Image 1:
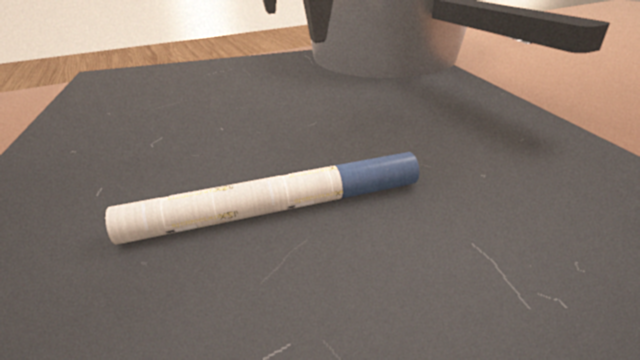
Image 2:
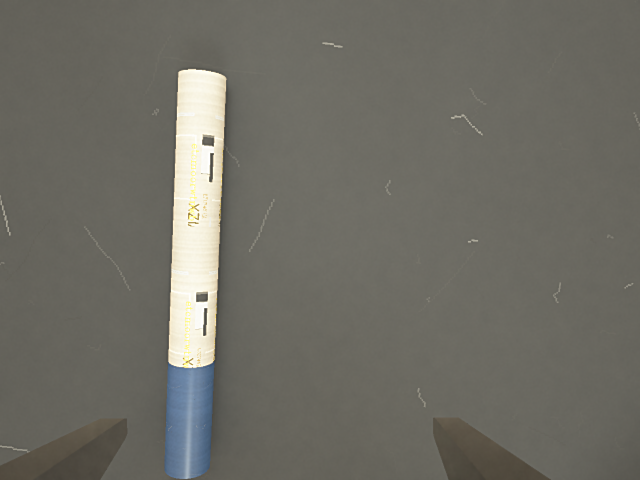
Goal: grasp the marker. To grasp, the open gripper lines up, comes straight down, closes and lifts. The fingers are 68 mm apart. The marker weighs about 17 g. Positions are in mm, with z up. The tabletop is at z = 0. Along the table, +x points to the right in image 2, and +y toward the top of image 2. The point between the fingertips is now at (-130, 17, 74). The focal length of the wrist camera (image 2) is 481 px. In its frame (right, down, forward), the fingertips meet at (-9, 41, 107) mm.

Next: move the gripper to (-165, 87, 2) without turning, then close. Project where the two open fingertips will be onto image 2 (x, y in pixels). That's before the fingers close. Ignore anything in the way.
(103, 143) and (292, 142)

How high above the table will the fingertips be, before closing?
2 mm

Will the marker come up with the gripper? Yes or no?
Yes

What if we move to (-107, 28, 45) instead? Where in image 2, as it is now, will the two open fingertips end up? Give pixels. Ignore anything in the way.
(249, 339) and (493, 338)

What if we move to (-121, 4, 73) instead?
(169, 478) and (471, 477)

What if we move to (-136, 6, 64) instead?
(119, 451) and (397, 450)

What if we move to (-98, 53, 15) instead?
(287, 242) and (489, 241)

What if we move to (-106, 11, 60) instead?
(245, 424) and (516, 424)
